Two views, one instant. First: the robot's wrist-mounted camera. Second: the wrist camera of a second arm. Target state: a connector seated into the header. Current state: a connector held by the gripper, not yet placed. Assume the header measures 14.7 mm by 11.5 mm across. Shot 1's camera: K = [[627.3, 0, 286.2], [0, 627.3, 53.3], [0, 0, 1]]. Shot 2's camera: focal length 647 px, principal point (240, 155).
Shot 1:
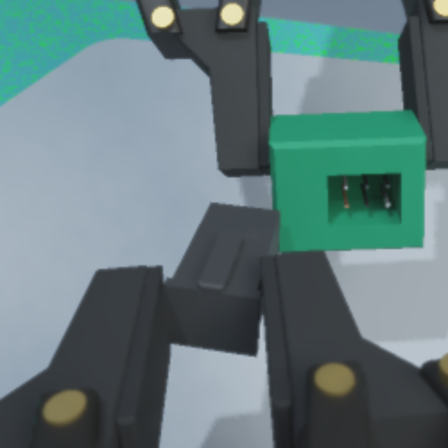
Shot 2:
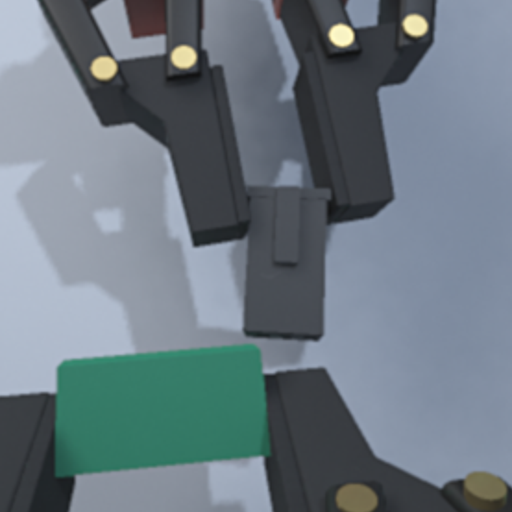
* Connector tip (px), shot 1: (245, 229)
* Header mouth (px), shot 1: (364, 200)
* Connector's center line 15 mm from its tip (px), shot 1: (227, 275)
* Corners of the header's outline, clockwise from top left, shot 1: (327, 175), (401, 172), (401, 224), (328, 226)
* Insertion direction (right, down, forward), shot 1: [0.00, -0.27, 0.96]
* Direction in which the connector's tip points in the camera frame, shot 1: [0.15, -0.29, 0.94]
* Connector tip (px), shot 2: (282, 337)
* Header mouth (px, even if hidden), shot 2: (146, 355)
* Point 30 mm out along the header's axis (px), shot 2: (139, 186)
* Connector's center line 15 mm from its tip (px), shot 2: (285, 255)
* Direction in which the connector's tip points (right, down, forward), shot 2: [-0.06, 0.93, -0.35]
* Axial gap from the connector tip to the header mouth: 1 mm
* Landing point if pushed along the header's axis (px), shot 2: (283, 344)
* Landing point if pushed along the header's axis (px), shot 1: (245, 225)
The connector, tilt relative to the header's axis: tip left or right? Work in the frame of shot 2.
Left
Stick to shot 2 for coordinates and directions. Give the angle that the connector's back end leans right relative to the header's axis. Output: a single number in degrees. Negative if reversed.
8
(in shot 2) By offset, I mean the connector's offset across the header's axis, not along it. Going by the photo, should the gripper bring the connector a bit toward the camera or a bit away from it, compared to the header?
A bit toward the camera, 5 mm.
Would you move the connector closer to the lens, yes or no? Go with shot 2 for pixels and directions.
Yes
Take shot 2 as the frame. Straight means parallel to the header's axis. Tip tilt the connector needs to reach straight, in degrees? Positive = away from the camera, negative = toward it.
+2°
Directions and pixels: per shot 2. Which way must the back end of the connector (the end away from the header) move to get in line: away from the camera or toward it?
Toward it
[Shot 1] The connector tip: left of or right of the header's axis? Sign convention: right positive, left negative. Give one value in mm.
-24
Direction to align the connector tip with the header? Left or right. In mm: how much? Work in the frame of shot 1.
24 mm right
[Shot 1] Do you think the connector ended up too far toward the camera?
No
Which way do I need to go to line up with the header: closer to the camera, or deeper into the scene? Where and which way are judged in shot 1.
Closer to the camera.
